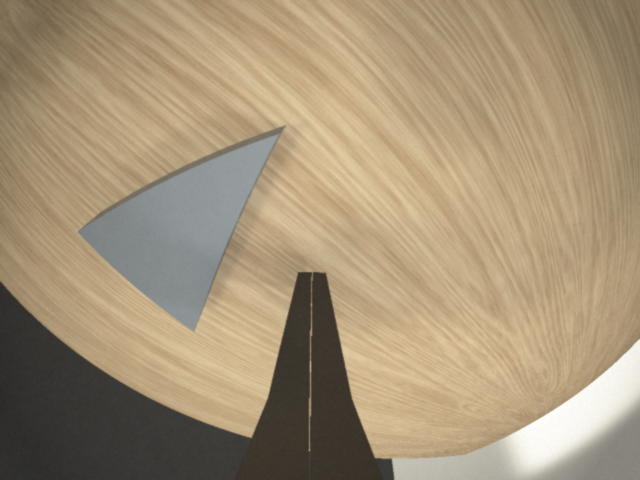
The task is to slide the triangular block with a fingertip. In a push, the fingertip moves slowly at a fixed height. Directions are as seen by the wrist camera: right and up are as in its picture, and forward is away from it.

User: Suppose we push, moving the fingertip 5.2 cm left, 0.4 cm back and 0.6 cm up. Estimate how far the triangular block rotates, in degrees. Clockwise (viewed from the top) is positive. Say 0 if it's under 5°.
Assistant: 27

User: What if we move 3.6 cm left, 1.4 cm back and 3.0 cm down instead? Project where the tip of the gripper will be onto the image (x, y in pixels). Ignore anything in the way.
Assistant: (208, 372)
